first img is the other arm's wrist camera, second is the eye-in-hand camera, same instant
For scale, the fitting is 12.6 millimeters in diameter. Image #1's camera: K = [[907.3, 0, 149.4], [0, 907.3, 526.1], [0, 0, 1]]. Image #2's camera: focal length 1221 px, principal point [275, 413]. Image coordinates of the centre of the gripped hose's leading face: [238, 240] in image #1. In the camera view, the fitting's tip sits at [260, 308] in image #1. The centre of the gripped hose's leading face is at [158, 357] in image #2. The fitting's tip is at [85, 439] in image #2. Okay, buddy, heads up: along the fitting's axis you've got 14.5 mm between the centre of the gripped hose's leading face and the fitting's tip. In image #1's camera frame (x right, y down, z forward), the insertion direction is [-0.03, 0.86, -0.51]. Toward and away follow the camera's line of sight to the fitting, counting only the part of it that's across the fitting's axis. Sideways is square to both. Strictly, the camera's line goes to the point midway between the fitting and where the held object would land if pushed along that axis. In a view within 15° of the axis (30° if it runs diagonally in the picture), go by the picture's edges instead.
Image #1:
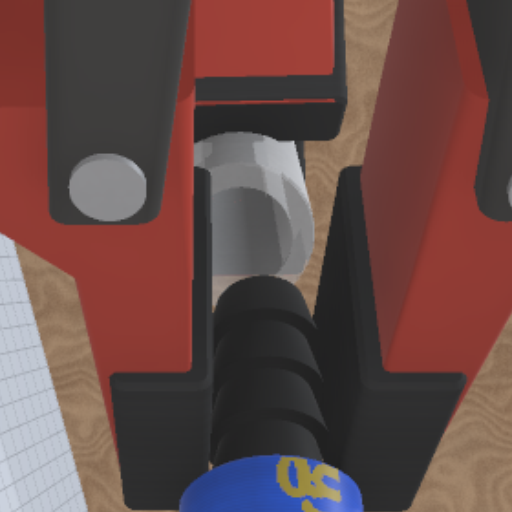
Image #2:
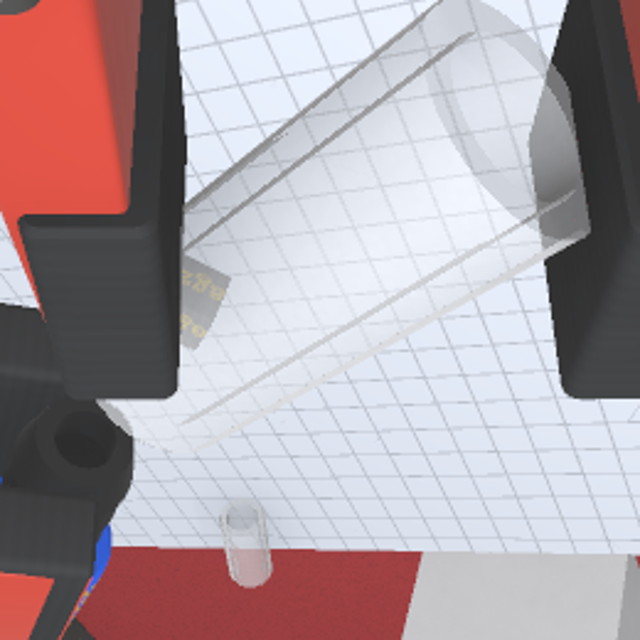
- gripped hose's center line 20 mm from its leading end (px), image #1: [234, 184]
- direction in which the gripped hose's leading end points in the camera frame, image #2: [-0.64, 0.36, 0.68]
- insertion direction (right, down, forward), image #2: [-0.34, 0.44, 0.83]
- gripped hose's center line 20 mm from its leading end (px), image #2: [304, 259]
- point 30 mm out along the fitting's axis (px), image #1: [251, 134]
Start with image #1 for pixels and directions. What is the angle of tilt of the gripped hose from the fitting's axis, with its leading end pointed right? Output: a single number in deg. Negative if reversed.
1
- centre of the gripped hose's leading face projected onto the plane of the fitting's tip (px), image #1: [241, 329]
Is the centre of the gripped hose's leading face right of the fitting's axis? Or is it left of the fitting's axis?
left
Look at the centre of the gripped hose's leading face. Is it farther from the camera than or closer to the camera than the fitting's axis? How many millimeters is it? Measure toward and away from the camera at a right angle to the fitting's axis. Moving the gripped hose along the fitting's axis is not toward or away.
3.2 mm farther
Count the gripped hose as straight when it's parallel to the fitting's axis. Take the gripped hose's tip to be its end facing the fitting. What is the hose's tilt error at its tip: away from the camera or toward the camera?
The tip is off by 20° toward the camera.
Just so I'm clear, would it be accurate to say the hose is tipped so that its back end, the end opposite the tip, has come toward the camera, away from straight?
No
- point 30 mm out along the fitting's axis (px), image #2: [167, 275]
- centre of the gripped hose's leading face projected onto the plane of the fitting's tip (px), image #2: [120, 428]
